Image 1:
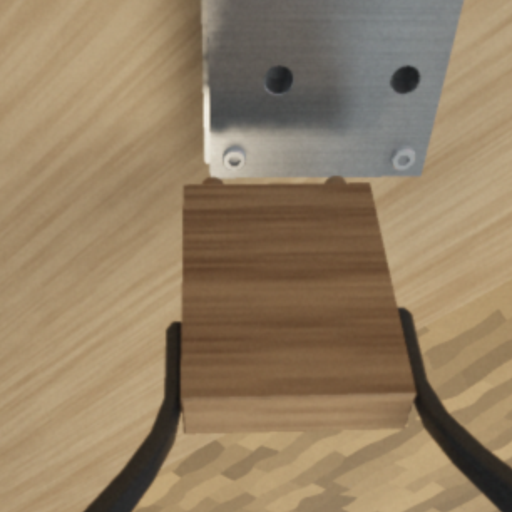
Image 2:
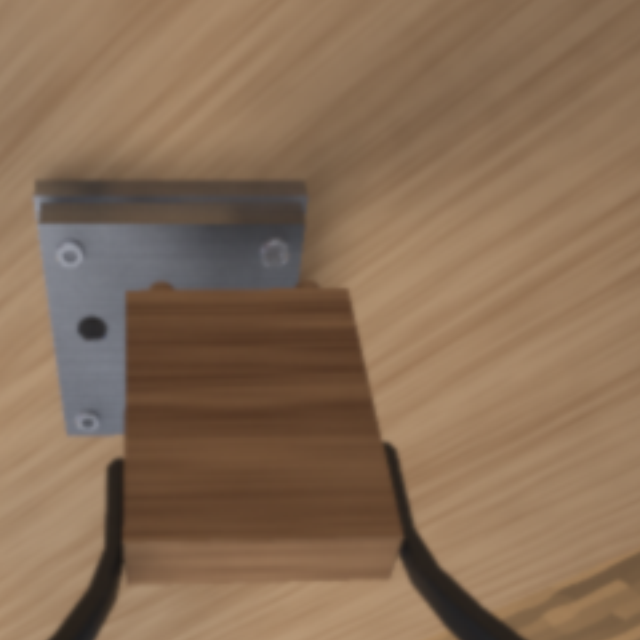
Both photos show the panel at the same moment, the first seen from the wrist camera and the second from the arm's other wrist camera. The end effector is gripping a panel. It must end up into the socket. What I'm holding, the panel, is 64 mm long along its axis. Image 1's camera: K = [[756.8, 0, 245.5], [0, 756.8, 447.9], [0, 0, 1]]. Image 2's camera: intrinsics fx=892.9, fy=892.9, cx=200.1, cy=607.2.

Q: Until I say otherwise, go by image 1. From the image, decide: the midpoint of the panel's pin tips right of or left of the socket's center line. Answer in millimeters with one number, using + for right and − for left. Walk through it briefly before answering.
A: Tip at [273, 184], socket at [342, 80]
Gap along the axis ≈ 11.2 mm
Pushed straight in, it lands at [270, 153]
Its miss has a component of 81.5 px left
Scale that way ≈ 4.61 px/mm
Offset = 81.5 / 4.61 = 17.7 mm
So: -17.7
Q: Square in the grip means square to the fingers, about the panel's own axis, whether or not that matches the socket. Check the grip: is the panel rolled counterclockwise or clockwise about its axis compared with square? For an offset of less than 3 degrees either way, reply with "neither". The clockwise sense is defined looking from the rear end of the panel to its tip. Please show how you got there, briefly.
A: Across its tip, its midline runs from [201, 184] to [345, 183]
Square in the fingers, that would run from [202, 188] to [345, 179]
So it's rolled about 4° clockwise
So: Clockwise
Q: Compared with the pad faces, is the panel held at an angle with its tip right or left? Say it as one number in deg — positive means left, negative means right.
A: 0
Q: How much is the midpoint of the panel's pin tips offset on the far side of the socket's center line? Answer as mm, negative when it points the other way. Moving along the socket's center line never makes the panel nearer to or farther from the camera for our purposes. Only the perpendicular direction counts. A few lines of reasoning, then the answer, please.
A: Image 1: tip at [273, 184], socket at [342, 80]
Image 2: tip at [233, 289], socket at [157, 328]
Let g be the gap along the axis, d the offset away from image 1's camera, and s the offset to the right in image 1
s ≈ -17.7 mm
In image 1 it looks 15.8 mm out along the axis: 0.5 g + 0.86 d + 0.08 s = 15.8
In image 2 it looks -6.8 mm out along the axis: 0.61 g - 0.77 d + 0.18 s = -6.8
Solving: g = 11.2 mm, d = 13.5 mm
So: 13.5
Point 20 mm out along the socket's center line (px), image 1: [353, 135]
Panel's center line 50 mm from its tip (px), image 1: [290, 353]
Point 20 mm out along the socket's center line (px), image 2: [159, 394]
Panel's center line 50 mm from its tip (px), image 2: [254, 490]
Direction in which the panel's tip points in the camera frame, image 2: [-0.04, -0.82, 0.57]
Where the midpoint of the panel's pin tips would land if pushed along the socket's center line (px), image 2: [230, 254]
